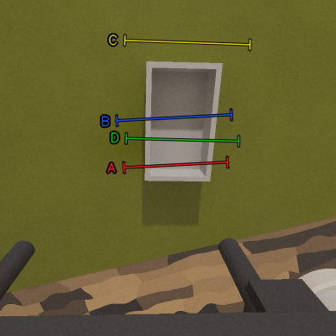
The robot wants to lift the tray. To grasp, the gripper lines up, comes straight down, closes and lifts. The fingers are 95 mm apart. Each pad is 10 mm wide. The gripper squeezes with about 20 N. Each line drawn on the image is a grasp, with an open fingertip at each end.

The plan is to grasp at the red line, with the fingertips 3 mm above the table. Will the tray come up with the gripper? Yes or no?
Yes
